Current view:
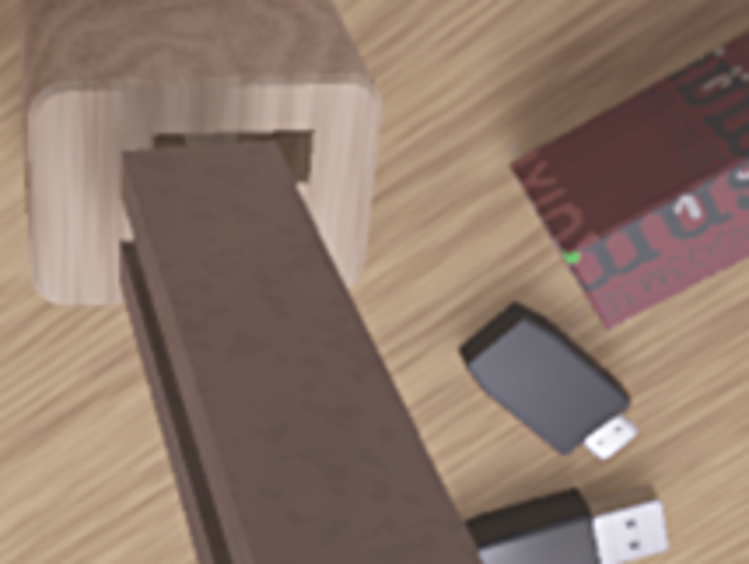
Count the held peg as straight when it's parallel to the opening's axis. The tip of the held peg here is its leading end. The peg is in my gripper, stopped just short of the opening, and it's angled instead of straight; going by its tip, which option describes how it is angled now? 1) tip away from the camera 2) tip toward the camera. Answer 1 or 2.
2
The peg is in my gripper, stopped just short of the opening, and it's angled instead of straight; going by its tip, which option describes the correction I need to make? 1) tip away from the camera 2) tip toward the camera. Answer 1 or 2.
1
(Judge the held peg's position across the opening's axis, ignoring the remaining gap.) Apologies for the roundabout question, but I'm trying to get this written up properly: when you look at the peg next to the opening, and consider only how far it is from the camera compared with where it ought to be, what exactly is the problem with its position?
It's too close to the camera
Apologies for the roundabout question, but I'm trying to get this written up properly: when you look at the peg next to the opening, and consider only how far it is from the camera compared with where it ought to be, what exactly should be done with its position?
Move it farther from the camera
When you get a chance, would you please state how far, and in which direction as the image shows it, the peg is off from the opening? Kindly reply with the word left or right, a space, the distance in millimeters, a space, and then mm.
left 4.4 mm
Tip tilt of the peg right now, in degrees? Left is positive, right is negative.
+4°
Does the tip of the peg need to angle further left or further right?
Further right
